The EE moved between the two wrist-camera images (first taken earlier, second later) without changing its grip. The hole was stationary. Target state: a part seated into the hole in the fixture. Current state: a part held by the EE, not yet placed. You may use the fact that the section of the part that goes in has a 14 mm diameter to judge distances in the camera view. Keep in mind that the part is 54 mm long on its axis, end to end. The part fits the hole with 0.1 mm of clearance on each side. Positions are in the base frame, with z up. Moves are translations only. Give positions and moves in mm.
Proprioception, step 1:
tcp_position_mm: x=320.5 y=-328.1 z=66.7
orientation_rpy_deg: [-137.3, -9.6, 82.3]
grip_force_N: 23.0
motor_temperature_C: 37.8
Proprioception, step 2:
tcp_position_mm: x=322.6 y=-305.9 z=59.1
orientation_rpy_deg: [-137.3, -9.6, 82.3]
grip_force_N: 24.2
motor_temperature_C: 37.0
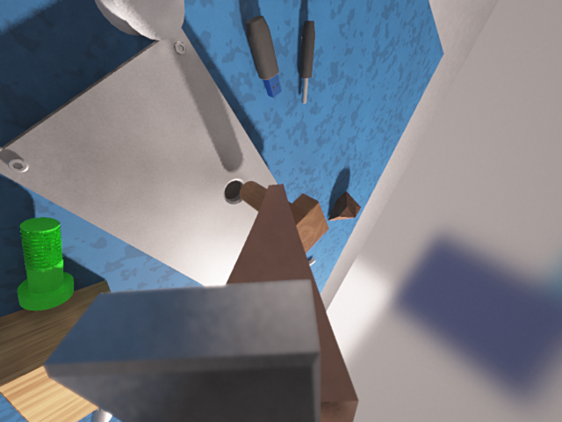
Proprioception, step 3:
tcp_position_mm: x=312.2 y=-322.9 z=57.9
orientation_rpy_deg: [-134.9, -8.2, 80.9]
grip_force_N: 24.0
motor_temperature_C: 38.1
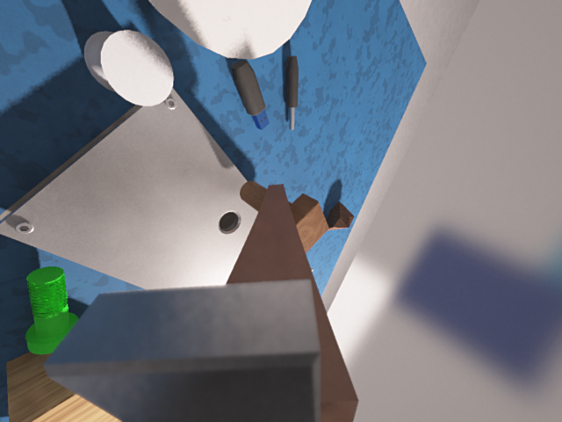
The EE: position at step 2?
x=322.6 y=-305.9 z=59.1
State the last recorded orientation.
[-134.9, -8.2, 80.9]
